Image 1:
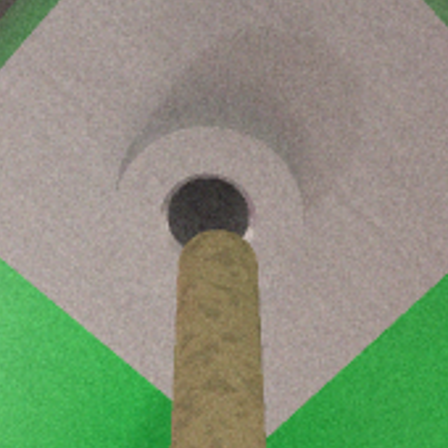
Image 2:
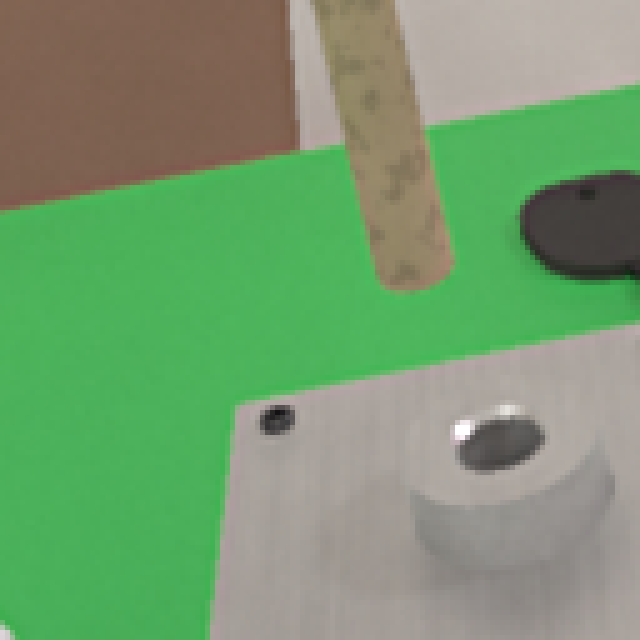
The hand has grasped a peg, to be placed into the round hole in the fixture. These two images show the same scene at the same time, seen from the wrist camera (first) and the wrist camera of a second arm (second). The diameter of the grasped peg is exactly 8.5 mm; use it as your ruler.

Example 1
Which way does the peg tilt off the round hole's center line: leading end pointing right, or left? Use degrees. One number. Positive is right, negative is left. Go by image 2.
-1
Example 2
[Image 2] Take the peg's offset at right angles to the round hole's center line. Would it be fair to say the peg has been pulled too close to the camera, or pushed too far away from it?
pulled
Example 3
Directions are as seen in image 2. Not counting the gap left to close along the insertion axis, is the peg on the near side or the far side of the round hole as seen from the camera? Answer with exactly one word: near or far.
near
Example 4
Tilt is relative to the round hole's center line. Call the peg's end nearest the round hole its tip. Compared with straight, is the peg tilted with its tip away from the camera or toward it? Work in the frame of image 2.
It's tilted with its tip toward the camera.
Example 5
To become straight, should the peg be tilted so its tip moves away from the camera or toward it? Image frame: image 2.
It should be tilted so its tip moves away from the camera.
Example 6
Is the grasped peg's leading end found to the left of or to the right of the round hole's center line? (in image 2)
Left
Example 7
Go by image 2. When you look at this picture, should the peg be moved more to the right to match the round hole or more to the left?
right
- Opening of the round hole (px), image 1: (208, 219)
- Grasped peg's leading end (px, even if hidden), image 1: (217, 265)
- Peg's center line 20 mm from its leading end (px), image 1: (218, 356)
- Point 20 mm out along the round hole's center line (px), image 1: (204, 290)
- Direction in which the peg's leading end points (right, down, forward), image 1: [0.00, -0.60, 0.80]
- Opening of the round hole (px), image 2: (498, 437)
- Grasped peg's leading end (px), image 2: (416, 272)
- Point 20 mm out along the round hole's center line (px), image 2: (460, 280)
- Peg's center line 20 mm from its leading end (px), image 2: (377, 104)
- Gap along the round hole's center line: 23.0 mm
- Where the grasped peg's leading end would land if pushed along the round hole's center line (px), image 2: (462, 455)
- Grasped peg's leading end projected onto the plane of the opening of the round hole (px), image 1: (221, 184)
